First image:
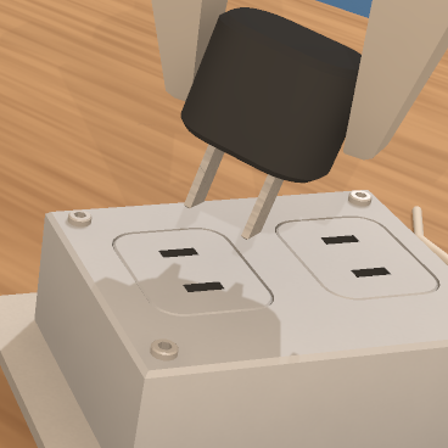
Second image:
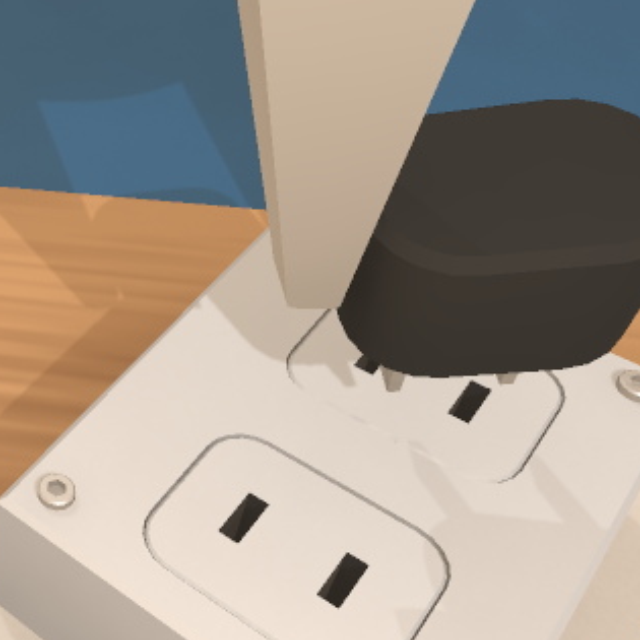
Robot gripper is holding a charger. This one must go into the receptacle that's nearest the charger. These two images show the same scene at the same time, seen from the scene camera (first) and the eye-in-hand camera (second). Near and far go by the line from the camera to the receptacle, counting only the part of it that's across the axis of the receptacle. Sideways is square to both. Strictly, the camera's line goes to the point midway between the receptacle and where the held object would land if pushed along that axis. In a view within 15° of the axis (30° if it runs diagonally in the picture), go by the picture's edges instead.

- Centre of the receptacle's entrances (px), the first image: [190, 269]
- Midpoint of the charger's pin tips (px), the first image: [221, 220]
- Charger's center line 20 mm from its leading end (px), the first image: [261, 126]
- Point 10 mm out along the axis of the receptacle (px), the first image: [198, 224]
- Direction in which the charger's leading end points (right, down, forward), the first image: [-0.29, 0.85, 0.45]
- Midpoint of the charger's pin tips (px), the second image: [441, 367]
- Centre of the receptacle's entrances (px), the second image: [421, 377]
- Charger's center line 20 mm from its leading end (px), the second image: [477, 277]
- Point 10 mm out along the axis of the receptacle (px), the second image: [444, 328]
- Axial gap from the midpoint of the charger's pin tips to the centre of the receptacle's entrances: 9 mm
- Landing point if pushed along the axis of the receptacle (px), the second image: [420, 412]
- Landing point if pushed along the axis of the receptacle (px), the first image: [214, 260]
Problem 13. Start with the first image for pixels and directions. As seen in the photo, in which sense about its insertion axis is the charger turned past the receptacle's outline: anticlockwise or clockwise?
anticlockwise
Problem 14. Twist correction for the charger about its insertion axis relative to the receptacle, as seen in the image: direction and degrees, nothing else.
clockwise 39.8°
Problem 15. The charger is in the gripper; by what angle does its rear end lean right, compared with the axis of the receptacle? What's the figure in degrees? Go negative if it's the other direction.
11.9
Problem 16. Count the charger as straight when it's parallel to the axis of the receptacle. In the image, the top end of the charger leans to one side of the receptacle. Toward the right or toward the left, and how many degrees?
Toward the right, 11.9°
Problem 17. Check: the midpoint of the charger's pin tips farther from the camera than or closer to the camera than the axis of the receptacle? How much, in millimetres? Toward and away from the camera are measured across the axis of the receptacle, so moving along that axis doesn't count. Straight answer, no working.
5 mm farther
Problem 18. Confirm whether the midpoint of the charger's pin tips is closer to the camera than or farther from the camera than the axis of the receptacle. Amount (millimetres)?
5 mm farther
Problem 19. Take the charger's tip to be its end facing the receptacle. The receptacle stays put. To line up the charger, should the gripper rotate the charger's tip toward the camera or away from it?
Rotate the tip 6.2° away from the camera.
